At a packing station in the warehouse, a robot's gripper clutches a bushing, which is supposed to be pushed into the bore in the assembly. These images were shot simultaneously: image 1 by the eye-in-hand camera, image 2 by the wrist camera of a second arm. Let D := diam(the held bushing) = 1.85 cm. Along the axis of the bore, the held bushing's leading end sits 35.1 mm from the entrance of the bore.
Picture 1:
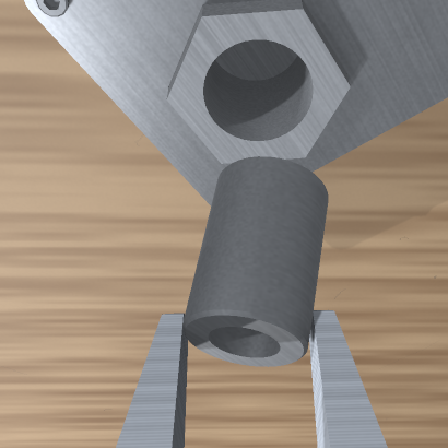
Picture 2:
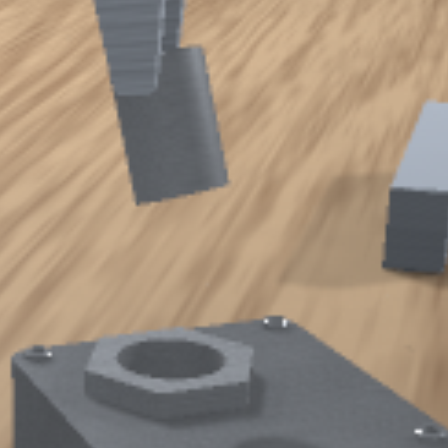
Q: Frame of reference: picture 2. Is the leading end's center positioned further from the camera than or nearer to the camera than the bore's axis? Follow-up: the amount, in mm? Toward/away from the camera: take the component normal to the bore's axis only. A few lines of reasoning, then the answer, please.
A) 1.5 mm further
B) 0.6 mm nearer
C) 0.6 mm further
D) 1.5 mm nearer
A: Picture 2: leading end at [182, 194], bore at [171, 358]
Picture 1: leading end at [272, 194], bore at [258, 93]
Let g be the gap along the axis, d the offset away from picture 2's camera, and s the offset to the right in picture 2
s ≈ 0.9 mm
In picture 2 it looks 32.0 mm out along the axis: 0.93 g + 0.37 d = 32.0
In picture 1 it looks 1.4 mm across the axis (right is positive): -0.99 d - 0.11 s = 1.4
Solving: g = 35.0 mm, d = -1.5 mm
Answer: D
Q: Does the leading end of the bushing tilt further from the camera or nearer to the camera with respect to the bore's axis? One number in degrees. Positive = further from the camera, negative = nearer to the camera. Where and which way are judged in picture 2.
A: -14
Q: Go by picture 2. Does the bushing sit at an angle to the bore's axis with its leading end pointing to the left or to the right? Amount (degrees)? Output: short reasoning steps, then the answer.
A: Leading end at [182, 194]
20 mm back along its center line: [162, 92]
If it were straight, that would be at [186, 91]
The difference has a component of 24.8 px to the left
At about 5.26 px/mm, that's 24.8 / 5.26 = 4.7 mm
Its back end leans asin(4.7 / 20) = 14° that way, so its leading end points to the right
Answer: 14 degrees right
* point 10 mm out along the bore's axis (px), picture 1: [259, 119]
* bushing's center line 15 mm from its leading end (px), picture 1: [257, 272]
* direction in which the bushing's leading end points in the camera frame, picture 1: [0.16, -0.87, 0.46]
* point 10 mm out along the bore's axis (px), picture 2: [172, 312]
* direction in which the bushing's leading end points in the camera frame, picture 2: [0.22, 0.96, 0.18]
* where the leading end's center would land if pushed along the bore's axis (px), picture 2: [175, 361]
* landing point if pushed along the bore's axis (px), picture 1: [265, 88]
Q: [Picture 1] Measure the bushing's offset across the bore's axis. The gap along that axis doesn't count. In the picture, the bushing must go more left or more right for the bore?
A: More left
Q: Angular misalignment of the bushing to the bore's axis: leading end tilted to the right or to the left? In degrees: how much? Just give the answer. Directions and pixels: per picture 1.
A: 12 degrees right
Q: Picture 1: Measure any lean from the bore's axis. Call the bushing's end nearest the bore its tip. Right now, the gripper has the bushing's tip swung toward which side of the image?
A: Right
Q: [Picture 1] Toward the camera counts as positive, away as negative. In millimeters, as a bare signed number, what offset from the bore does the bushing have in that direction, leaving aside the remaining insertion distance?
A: 1.0
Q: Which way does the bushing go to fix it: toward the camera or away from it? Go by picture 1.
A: Away from the camera, 1.0 mm.
